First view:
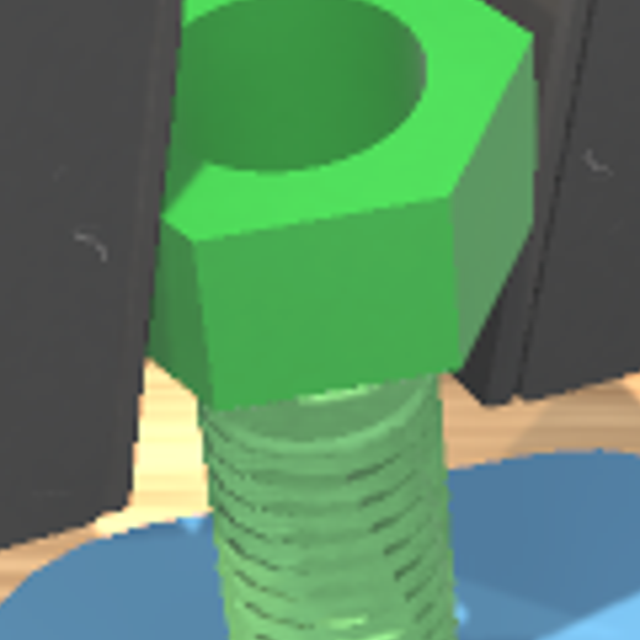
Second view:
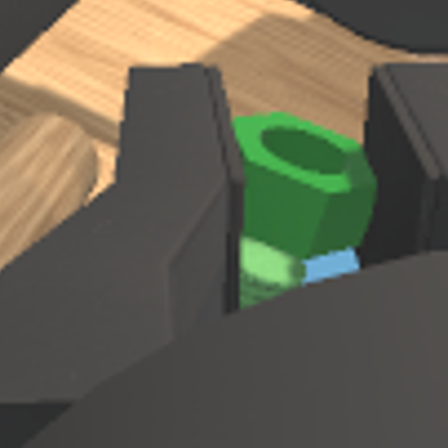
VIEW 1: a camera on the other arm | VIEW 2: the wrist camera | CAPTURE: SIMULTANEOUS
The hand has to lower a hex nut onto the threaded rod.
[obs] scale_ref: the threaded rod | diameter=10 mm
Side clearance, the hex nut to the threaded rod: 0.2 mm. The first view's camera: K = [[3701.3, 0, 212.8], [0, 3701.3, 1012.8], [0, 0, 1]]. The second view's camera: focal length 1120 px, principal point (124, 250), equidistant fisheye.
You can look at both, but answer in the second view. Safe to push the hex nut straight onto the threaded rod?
Yes. It's lined up and straight, so push it straight on.
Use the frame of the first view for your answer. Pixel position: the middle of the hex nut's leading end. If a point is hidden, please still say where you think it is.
(303, 257)
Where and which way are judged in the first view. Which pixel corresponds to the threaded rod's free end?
(314, 361)
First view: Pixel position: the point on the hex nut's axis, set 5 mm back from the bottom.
(293, 154)
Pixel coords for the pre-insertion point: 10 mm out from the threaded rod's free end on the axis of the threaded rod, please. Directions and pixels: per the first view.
(292, 162)
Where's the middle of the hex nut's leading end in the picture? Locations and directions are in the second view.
(282, 216)
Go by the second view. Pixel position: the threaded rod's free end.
(267, 257)
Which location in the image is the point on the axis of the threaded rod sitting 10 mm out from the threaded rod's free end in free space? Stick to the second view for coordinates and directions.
(294, 181)
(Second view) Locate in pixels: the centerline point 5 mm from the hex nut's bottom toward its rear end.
(295, 177)
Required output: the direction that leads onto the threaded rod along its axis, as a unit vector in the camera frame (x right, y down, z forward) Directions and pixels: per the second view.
[-0.24, 0.83, 0.51]
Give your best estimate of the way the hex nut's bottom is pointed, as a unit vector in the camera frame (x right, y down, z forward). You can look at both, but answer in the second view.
[-0.24, 0.83, 0.51]
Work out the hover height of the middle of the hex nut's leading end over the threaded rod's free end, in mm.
5.4 mm
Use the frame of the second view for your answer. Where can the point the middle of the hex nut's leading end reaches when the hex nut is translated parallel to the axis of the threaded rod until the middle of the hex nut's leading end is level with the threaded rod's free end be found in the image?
(267, 256)
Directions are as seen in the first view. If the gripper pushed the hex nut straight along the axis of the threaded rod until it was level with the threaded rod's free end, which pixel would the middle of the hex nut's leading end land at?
(315, 362)
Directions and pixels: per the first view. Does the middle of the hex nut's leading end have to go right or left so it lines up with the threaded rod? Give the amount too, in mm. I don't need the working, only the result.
0.0 mm
